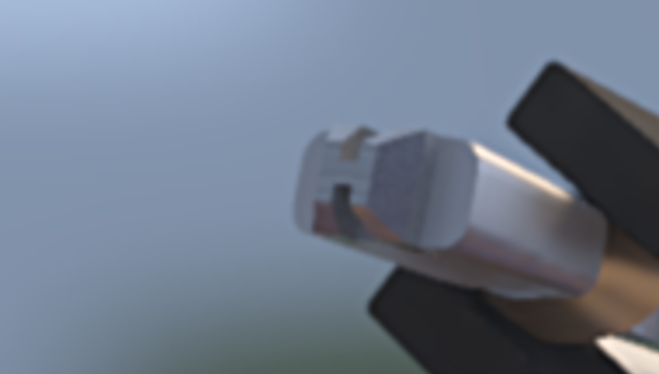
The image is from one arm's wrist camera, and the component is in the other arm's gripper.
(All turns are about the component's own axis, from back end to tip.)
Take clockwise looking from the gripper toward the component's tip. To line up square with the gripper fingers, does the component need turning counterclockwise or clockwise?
Counterclockwise
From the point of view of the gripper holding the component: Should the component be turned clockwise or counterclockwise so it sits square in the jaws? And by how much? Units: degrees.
Counterclockwise, 31.5°
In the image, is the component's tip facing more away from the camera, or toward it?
Toward
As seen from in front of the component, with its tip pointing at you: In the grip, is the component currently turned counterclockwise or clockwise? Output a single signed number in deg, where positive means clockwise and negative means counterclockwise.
-31.5
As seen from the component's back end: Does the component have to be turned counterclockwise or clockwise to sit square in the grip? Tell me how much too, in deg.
Counterclockwise, 31.5°
